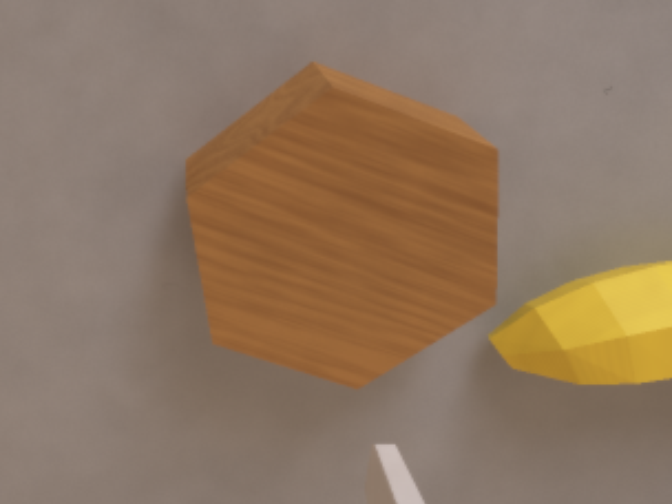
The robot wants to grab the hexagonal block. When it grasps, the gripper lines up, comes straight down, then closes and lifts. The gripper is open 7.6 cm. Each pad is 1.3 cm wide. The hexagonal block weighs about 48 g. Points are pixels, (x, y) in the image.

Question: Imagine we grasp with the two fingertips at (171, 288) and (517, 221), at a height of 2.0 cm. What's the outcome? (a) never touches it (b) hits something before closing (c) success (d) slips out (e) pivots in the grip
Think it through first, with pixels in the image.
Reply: Way in: clear.
The fingers overlap it by 0.3 cm from their tips.
Width at the pads: 6.3 cm
Once gripped, the pads press on it head-on.
Weight: about 48 g
Center of mass: (335, 229), 0.2 cm horizontally from the middle of where it's gripped
The pads can hold that.
Answer: c
